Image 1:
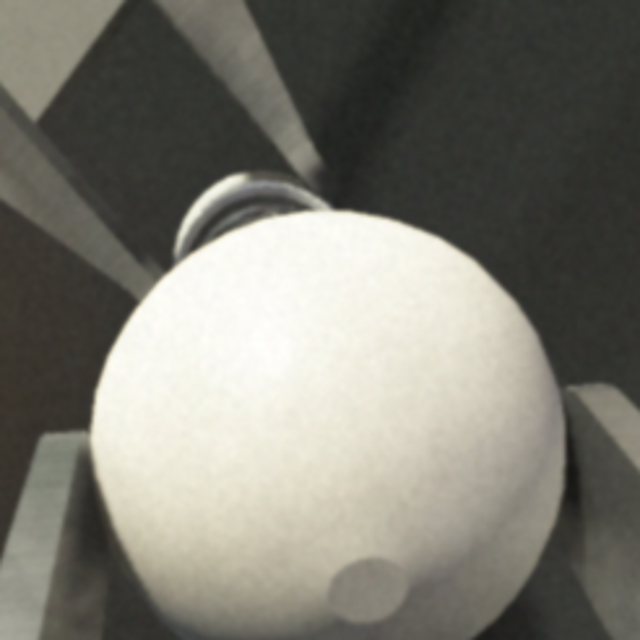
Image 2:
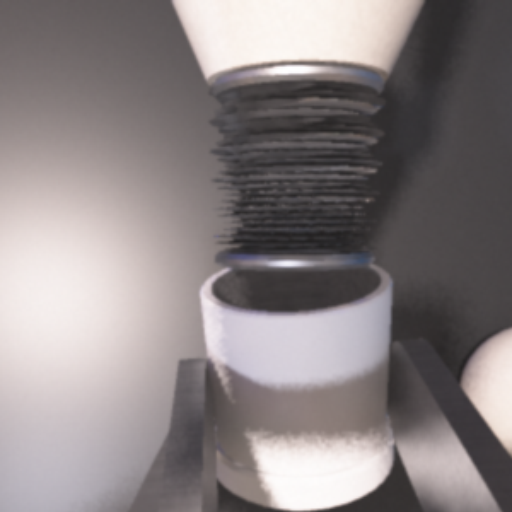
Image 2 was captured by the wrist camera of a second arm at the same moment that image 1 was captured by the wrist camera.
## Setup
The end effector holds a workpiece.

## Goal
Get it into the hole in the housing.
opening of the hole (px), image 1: (266, 281)
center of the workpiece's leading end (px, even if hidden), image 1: (266, 281)
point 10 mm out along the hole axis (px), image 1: (267, 288)
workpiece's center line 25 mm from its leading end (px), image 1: (286, 341)
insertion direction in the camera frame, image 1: [0.01, -0.33, 0.94]
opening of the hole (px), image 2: (294, 281)
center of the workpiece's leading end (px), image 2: (293, 264)
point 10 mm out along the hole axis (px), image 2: (292, 217)
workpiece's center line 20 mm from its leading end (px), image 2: (295, 126)
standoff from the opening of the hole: 2.8 mm
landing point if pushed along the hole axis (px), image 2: (294, 281)
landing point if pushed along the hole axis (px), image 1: (266, 279)
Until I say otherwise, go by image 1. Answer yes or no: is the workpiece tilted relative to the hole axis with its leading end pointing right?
no
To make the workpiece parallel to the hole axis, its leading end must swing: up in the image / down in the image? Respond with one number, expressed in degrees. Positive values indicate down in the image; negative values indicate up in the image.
12.2
